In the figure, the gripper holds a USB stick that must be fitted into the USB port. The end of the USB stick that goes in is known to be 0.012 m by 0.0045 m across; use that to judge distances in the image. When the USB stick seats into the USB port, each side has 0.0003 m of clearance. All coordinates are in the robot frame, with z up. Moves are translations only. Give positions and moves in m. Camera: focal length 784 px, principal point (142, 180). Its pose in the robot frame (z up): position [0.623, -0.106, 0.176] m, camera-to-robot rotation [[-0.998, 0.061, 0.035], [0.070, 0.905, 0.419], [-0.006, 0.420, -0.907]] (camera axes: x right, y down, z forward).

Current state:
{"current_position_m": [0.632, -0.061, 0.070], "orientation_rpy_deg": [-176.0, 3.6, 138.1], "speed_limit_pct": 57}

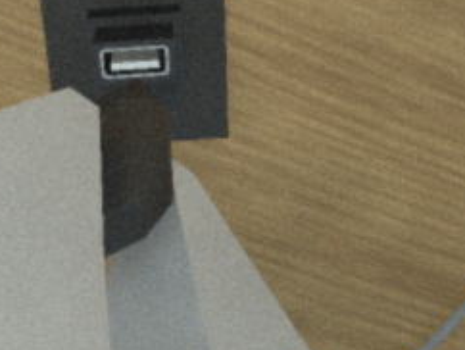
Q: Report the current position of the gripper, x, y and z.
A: [0.632, -0.061, 0.070]

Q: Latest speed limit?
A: 57%

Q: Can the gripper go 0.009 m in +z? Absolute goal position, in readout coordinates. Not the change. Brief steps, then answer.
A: Now at [0.632, -0.061, 0.070]
Move by [0.000, 0.000, 0.009]
x: 0.632 + 0.000 = 0.632
y: -0.061 + 0.000 = -0.061
z: 0.070 + 0.009 = 0.079
=> [0.632, -0.061, 0.079]

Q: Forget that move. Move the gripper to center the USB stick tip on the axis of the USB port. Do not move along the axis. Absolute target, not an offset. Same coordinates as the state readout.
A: [0.629, -0.060, 0.070]
